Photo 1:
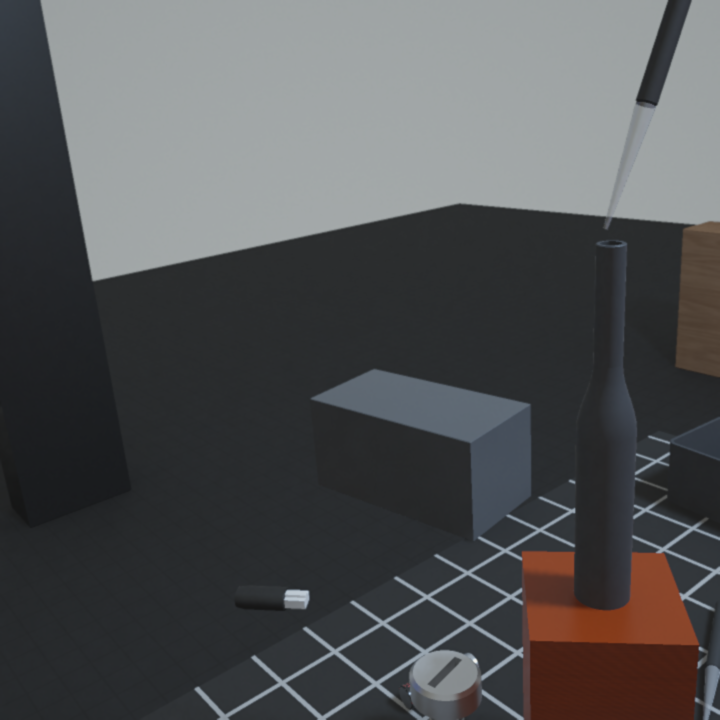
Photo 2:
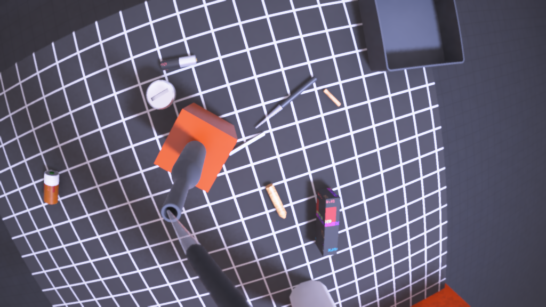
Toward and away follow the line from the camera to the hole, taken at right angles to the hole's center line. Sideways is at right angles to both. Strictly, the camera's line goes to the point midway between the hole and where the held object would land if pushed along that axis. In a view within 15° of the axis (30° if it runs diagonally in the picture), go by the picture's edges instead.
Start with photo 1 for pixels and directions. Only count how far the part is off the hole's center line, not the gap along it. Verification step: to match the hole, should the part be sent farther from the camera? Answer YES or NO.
NO
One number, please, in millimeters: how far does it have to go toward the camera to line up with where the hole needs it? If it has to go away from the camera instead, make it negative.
+2.6 mm
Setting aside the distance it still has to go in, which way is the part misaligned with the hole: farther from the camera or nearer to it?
Farther
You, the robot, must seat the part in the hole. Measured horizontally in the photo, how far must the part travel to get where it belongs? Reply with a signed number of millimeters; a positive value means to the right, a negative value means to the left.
+2.3 mm
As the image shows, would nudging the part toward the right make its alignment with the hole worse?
No
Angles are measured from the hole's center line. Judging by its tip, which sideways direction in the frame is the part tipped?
Left
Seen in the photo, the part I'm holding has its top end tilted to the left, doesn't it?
No
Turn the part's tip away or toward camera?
away
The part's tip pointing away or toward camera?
toward
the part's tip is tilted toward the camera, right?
yes
